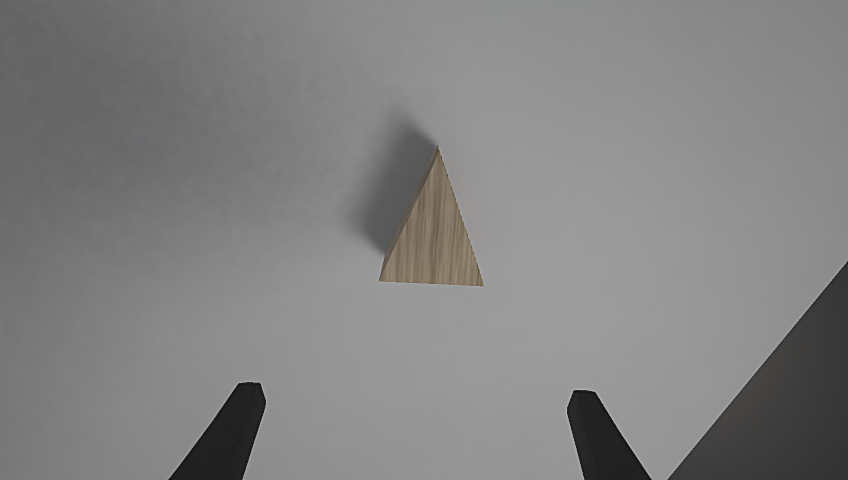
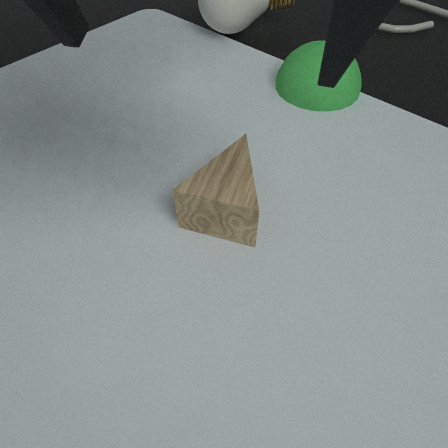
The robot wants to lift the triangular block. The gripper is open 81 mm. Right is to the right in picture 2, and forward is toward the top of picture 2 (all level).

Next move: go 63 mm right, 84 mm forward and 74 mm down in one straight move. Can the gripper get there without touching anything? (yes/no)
yes
